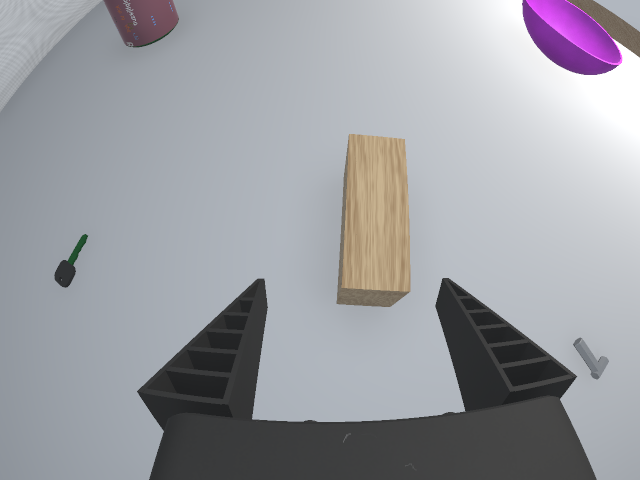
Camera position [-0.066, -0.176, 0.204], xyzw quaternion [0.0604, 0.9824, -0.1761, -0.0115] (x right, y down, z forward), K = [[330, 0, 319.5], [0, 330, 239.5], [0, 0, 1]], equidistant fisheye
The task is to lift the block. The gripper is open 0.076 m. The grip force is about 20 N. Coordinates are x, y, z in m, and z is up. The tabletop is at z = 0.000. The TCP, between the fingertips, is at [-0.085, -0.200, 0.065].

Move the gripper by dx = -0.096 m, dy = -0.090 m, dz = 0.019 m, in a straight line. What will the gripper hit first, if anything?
Nothing

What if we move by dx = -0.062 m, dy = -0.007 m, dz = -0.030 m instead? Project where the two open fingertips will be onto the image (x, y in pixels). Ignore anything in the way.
[390, 276] and [511, 273]

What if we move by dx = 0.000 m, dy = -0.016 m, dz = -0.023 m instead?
[270, 272] and [417, 272]

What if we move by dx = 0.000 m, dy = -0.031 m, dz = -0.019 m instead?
[267, 241] and [413, 242]

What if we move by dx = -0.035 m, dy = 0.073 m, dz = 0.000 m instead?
[369, 450] and [526, 426]

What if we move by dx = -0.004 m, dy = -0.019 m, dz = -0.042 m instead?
[281, 273] and [413, 273]

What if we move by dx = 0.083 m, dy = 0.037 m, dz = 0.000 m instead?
[105, 381] and [259, 402]

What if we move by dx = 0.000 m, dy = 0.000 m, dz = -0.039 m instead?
[277, 307] and [414, 306]

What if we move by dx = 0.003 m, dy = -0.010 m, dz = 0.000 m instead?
[256, 272] and [427, 272]
